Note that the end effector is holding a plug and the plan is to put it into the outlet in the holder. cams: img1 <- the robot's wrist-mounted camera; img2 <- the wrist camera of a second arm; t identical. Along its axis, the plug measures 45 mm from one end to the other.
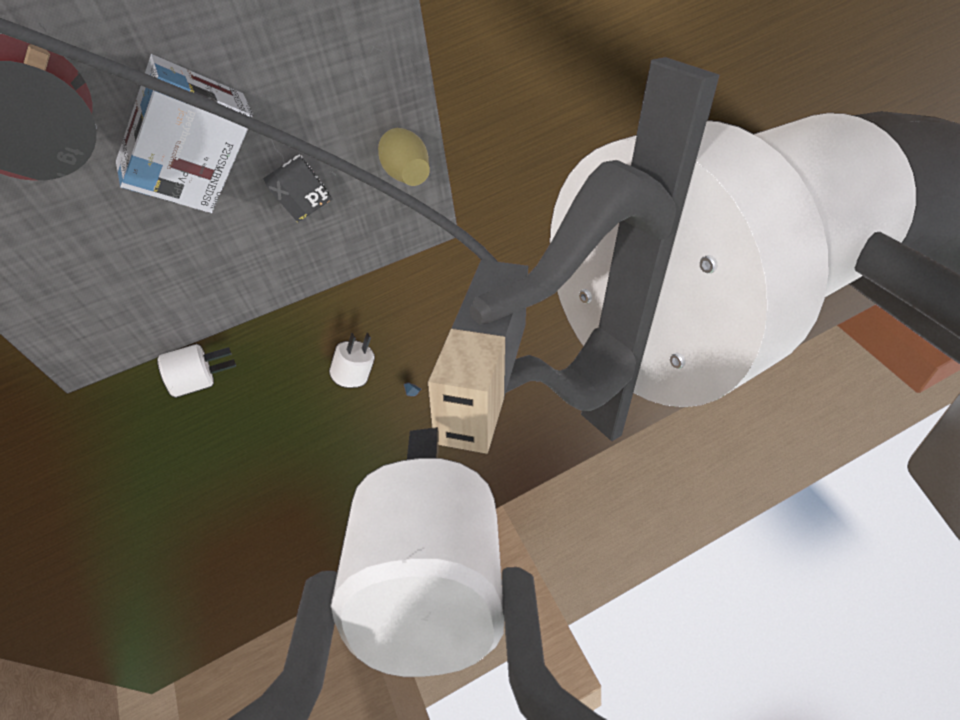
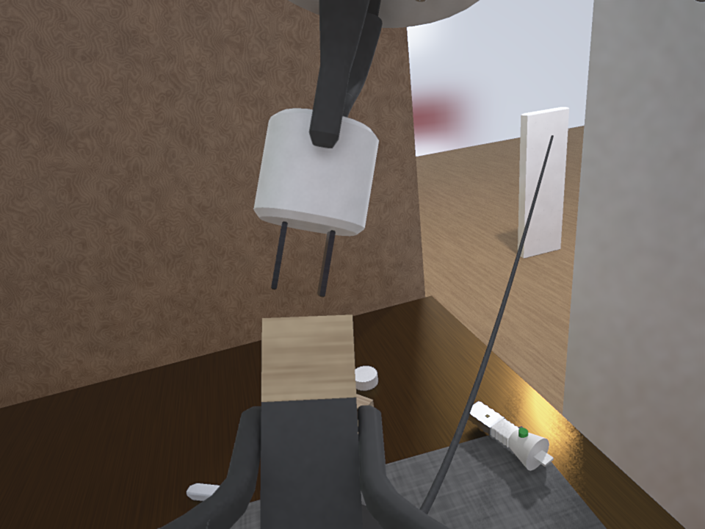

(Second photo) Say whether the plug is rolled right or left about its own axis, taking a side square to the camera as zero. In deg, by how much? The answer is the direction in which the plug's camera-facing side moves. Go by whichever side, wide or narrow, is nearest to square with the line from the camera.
right, 4°
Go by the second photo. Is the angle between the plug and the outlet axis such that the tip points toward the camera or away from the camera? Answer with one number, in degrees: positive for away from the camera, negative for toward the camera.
16
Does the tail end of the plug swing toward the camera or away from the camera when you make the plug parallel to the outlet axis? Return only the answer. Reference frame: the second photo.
away
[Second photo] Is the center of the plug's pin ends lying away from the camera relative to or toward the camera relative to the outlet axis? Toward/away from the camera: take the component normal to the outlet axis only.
away
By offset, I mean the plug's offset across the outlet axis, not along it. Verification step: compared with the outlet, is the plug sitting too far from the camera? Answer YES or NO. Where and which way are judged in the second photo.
YES
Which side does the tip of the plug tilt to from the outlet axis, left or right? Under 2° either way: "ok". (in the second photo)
left
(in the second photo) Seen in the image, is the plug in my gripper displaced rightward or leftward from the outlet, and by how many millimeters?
Leftward, 2.8 mm
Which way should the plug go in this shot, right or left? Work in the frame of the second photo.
It should go right.
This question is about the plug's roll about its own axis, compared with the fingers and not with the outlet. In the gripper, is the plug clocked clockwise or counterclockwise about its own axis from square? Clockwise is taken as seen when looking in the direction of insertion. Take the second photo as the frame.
counterclockwise
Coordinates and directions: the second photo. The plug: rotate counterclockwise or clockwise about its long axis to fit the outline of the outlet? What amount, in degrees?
clockwise, 9°
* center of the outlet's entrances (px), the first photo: [459, 419]
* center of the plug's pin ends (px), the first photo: [429, 452]
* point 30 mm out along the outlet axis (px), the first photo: [419, 530]
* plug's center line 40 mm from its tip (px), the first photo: [420, 603]
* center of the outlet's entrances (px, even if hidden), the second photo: [308, 321]
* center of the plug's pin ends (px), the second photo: [297, 292]
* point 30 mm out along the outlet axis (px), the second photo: [306, 211]
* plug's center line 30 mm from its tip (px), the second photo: [315, 182]
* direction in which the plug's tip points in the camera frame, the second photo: [-0.16, 0.99, -0.03]
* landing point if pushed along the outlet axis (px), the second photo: [297, 324]
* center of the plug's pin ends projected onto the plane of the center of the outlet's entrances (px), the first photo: [440, 424]
